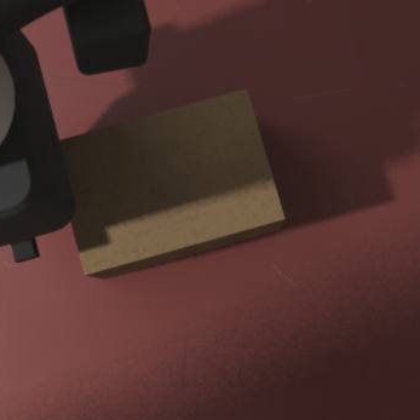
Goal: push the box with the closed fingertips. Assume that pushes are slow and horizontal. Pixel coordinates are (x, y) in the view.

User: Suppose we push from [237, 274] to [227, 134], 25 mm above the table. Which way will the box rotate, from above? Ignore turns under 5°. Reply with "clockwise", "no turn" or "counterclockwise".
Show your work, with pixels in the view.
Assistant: In the view, it goes mostly up.
The center of mass is at [171, 188].
The push's line passes right of the center of mass.
Pushing up, right of the center of mass, turns it counterclockwise.
Answer: counterclockwise
